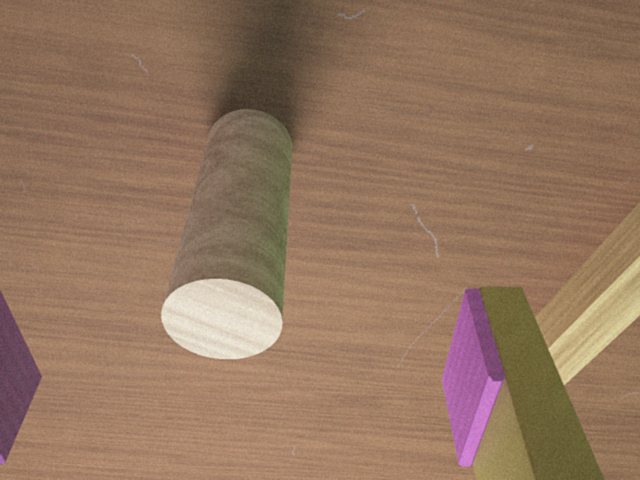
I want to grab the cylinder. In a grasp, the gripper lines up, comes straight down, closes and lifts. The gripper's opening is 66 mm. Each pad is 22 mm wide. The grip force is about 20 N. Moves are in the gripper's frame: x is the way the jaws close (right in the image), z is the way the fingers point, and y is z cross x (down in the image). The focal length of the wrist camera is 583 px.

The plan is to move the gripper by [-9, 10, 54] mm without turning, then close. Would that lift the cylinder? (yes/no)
no

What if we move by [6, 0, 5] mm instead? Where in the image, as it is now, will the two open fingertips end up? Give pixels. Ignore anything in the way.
[73, 306] and [481, 310]
